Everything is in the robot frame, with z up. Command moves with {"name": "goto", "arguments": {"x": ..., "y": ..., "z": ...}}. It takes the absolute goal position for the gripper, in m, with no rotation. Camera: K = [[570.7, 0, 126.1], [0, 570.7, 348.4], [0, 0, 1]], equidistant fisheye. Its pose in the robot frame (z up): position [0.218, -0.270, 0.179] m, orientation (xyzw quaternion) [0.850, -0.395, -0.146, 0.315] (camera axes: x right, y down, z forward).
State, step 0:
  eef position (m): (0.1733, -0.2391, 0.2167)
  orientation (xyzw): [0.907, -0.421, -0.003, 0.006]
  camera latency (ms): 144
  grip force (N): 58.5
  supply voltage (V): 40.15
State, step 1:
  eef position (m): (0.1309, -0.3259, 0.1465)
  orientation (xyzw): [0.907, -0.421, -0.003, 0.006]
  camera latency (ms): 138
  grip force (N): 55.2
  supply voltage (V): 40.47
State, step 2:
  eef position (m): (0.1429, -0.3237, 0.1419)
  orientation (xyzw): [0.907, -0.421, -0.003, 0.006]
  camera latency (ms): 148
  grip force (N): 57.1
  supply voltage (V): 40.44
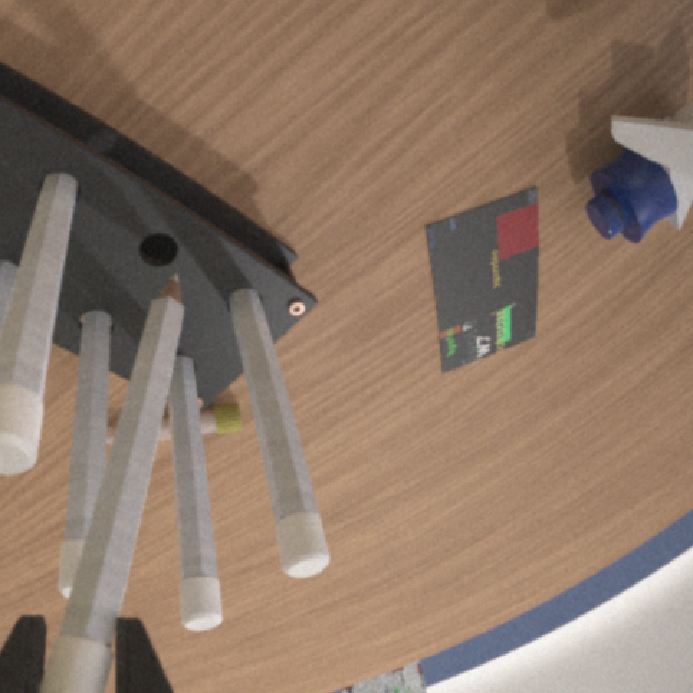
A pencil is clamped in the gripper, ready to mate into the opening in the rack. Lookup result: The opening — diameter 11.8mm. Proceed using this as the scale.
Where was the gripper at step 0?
(0.1733, -0.2391, 0.2167)

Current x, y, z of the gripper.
(0.1429, -0.3237, 0.1419)

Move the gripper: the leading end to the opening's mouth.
{"name": "goto", "arguments": {"x": 0.1438, "y": -0.3165, "z": 0.1365}}

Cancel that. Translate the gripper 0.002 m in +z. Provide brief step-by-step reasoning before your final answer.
Now at (0.1429, -0.3237, 0.1419)
Move by (0.0000, 0.0000, 0.0020)
x: 0.1429 + 0.0000 = 0.1429
y: -0.3237 + 0.0000 = -0.3237
z: 0.1419 + 0.0020 = 0.1439
Answer: {"name": "goto", "arguments": {"x": 0.1429, "y": -0.3237, "z": 0.1439}}
